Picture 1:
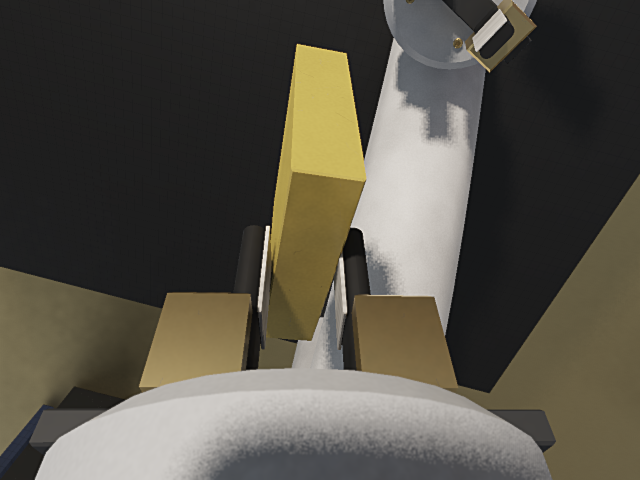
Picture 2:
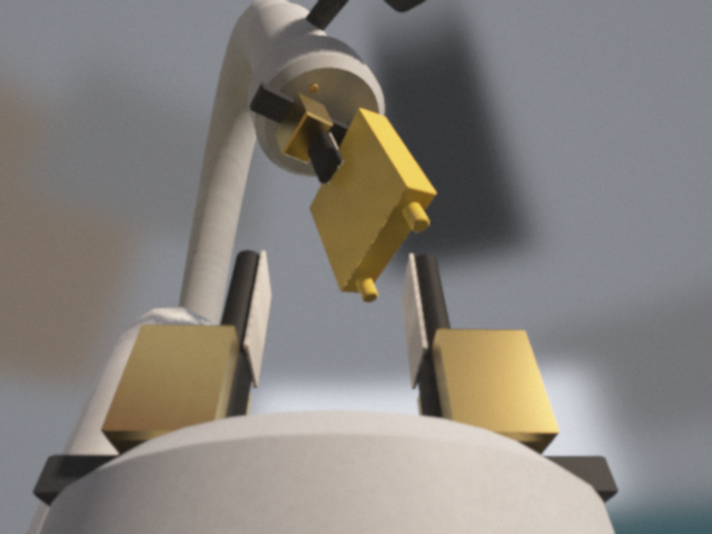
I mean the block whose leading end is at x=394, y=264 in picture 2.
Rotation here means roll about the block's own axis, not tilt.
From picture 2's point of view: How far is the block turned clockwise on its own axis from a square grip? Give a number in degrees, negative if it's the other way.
-8
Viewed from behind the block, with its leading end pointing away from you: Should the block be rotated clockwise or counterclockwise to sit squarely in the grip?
counterclockwise
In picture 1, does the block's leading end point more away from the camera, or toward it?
away
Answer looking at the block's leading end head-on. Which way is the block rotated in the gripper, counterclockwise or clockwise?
counterclockwise
